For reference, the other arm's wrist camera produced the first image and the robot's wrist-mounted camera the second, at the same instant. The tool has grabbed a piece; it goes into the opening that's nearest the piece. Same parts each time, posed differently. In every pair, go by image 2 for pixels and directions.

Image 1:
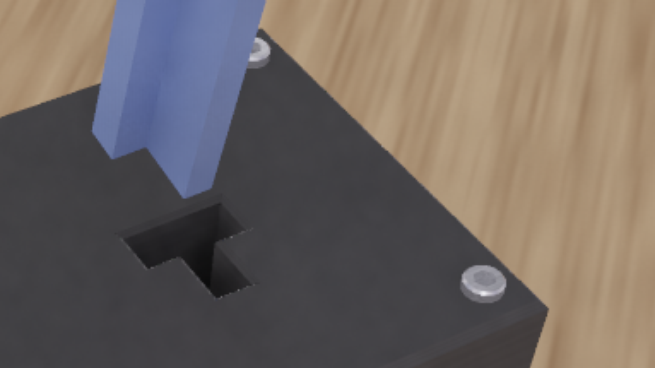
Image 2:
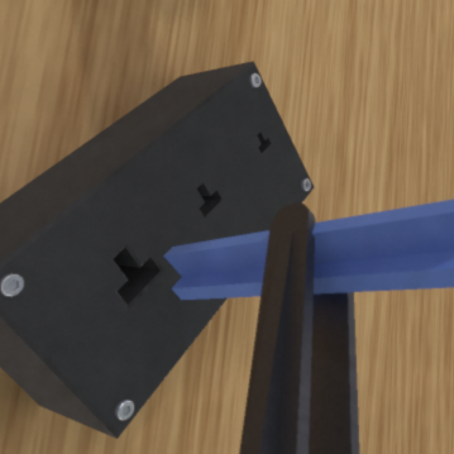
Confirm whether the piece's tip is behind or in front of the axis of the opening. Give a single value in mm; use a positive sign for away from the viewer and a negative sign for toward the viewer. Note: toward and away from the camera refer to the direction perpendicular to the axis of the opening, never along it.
+4.4
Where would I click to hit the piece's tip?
(182, 267)
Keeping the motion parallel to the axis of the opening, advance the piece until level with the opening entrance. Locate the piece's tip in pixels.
(148, 264)

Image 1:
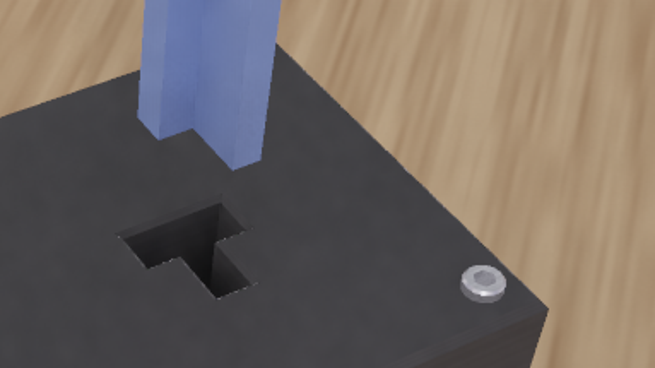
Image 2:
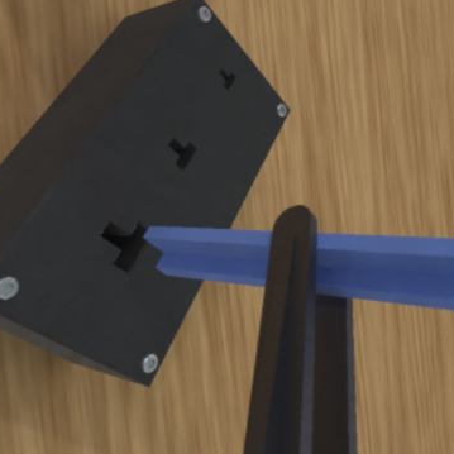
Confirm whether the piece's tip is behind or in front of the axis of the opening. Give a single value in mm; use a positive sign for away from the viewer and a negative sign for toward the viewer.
0.0
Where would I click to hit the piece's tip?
(162, 243)
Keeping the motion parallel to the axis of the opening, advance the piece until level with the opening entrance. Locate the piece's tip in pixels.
(124, 241)

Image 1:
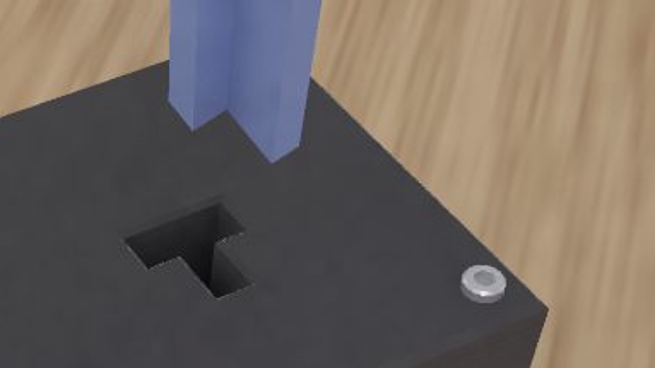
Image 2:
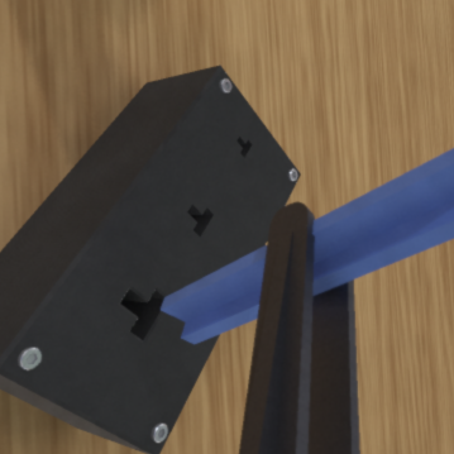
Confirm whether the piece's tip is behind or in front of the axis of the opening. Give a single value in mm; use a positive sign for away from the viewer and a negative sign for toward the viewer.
-4.0
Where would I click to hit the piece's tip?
(182, 313)
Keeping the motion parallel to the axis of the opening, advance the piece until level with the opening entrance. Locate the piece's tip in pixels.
(130, 306)

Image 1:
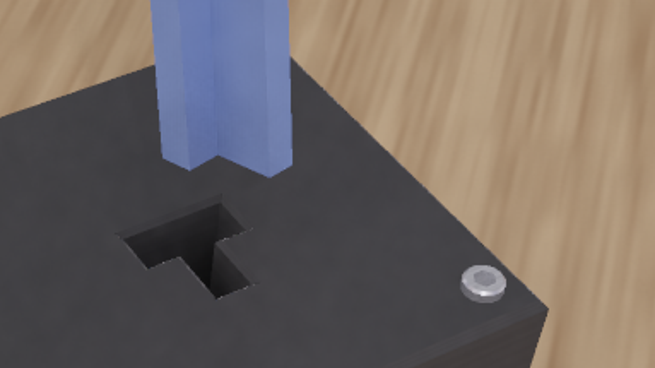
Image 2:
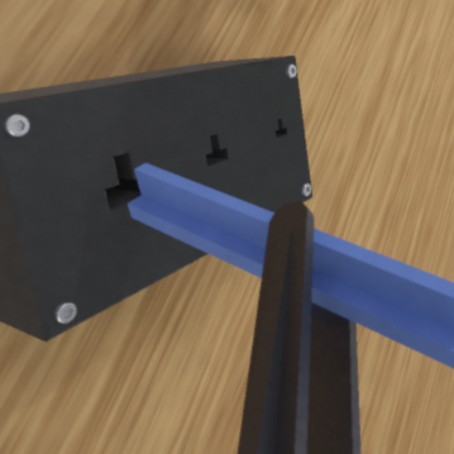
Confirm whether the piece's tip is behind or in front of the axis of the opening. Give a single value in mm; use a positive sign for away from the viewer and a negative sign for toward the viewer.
-3.4
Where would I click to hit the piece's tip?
(145, 186)
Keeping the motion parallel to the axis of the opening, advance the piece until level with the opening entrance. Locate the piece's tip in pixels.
(115, 182)
